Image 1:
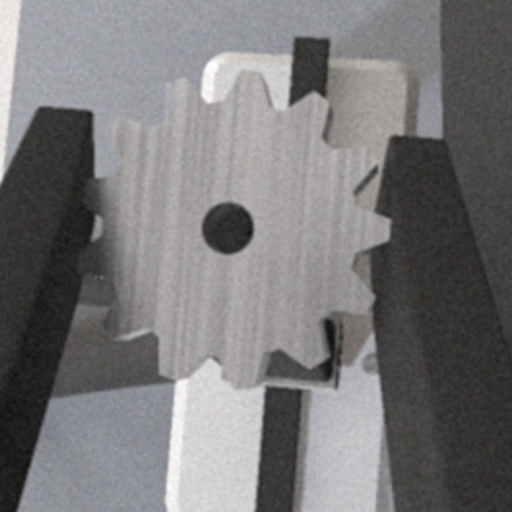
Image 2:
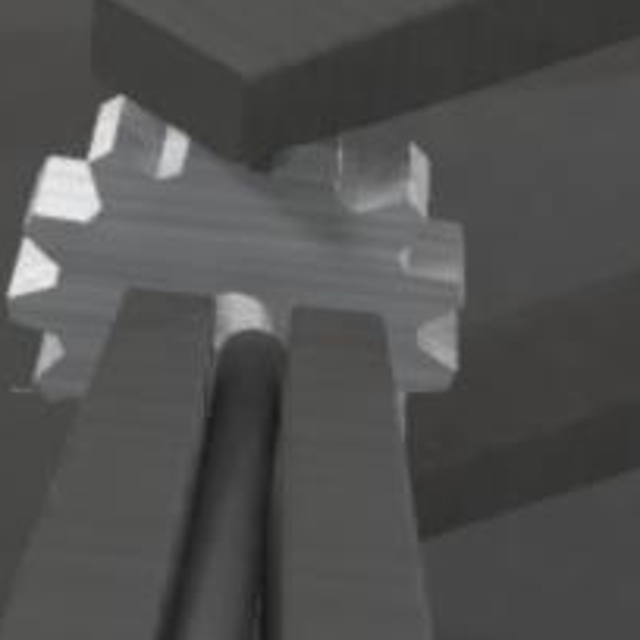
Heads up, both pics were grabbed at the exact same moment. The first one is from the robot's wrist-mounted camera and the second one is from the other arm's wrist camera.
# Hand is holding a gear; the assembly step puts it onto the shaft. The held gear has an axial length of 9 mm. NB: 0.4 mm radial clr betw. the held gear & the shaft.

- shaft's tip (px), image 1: x=234, y=251
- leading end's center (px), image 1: x=237, y=233
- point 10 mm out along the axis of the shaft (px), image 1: x=235, y=247
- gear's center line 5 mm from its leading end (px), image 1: x=232, y=230
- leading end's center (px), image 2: x=234, y=323
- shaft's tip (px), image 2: x=252, y=358
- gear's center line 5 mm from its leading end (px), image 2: x=239, y=291
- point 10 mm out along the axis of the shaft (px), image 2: x=260, y=304
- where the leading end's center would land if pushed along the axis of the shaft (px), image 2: x=228, y=356
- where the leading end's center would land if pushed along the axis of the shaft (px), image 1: x=237, y=236

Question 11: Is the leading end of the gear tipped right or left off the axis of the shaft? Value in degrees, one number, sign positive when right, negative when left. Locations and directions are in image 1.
8.6

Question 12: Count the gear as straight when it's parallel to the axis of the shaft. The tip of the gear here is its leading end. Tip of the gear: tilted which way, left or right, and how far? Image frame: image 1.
8.6° to the right

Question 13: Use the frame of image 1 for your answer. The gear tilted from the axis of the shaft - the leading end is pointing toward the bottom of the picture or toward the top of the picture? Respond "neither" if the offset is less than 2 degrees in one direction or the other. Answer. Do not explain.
neither

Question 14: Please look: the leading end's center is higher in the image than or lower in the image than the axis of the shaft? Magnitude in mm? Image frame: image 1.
2 mm higher

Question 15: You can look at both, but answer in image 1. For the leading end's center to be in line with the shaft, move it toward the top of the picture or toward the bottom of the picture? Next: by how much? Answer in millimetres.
2 mm down
